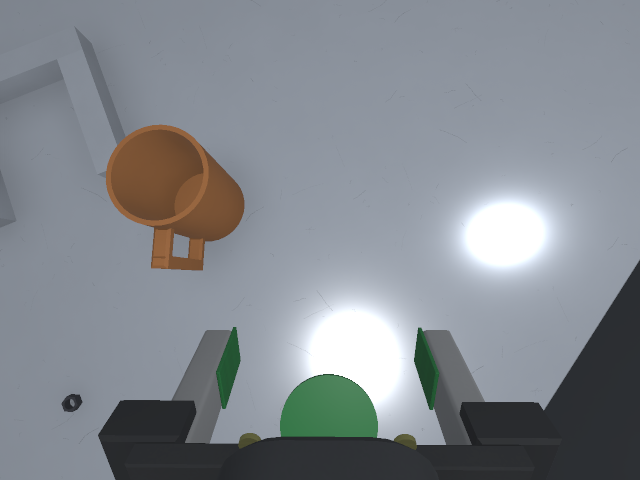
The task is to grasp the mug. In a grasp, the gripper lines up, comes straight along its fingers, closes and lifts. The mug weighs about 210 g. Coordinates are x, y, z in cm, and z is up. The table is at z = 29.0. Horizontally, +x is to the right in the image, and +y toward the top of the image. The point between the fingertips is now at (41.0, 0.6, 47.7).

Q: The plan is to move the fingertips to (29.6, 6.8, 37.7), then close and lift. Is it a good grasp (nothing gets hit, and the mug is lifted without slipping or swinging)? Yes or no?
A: Yes
